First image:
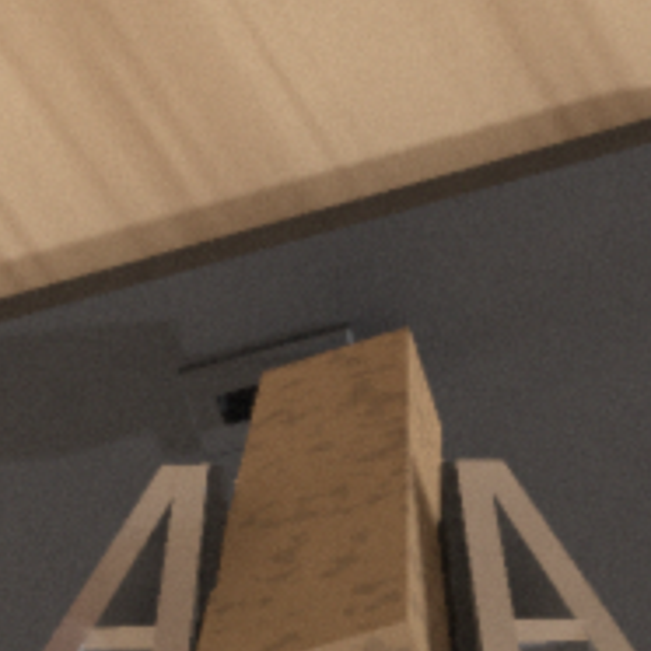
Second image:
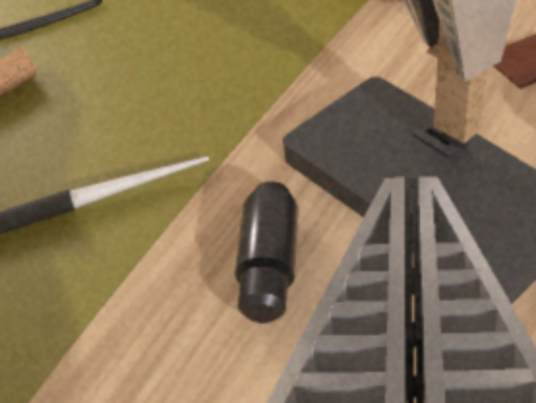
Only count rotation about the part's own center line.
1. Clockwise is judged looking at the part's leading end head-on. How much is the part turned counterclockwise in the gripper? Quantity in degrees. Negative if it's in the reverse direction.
-17
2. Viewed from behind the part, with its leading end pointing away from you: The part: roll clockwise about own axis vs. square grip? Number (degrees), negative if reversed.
-17
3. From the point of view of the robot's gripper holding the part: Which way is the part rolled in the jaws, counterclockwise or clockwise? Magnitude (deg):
17 degrees counterclockwise
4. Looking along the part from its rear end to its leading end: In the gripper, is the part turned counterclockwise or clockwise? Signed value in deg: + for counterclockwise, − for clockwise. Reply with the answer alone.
17
